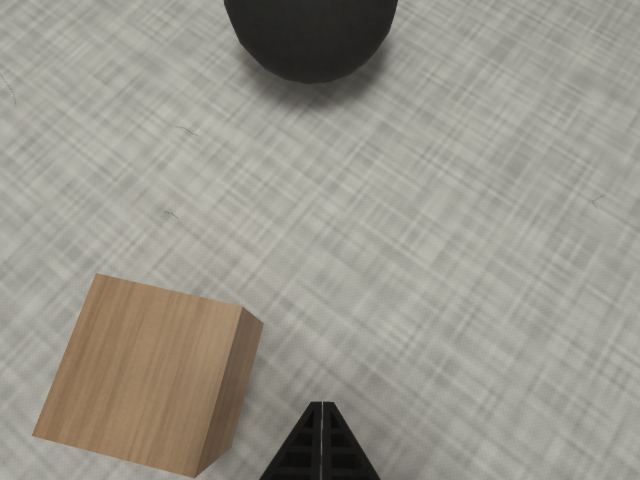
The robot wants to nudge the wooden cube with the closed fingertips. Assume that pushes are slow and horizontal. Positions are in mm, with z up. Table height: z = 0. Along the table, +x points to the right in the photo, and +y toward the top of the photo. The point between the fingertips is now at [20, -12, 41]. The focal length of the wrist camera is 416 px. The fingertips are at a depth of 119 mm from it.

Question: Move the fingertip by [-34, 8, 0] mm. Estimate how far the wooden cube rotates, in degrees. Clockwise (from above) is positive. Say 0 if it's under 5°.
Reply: 0

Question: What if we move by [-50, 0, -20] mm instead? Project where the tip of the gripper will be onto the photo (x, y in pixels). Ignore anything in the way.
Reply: [173, 404]

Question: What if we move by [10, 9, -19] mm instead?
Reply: [350, 375]
